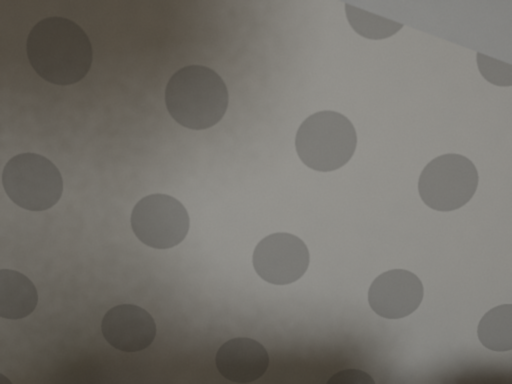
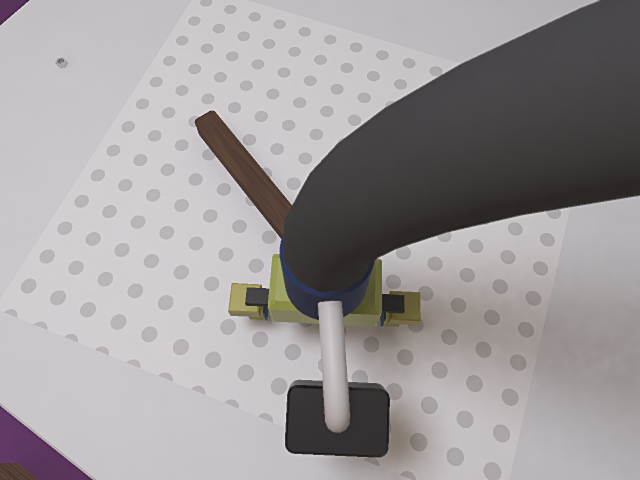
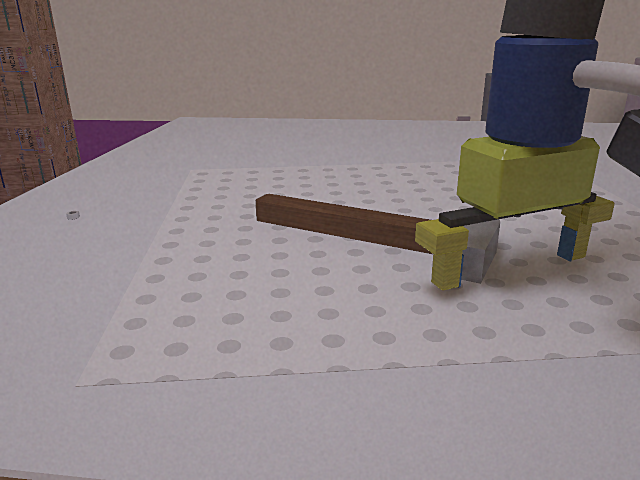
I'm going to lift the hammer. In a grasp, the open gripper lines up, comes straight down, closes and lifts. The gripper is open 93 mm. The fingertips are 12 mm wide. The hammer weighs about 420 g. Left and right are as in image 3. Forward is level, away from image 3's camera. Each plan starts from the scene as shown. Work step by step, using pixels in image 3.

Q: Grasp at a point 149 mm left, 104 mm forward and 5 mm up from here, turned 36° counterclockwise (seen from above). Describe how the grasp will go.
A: Open fingertips: (267, 230) and (326, 197)
Their height above the table: 10 mm
Way in: clear.
The fingers overlap it by 9 mm from their tips.
Width at the pads: 22 mm
Once gripped, the pads press on it head-on.
Weight: about 420 g
Center of mass: (461, 240), 141 mm horizontally from the middle of where it's gripped
That's more twist than the pads can resist.
Answer: It swings in the fingers, since they grip too far from its center of mass.

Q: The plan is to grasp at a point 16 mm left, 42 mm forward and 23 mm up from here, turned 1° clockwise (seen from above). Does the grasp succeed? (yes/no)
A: Open fingertips: (420, 226) and (524, 208)
Their height above the table: 28 mm
Way in: clear.
Between the pads: nothing. They close 3 mm short of it.
Answer: no
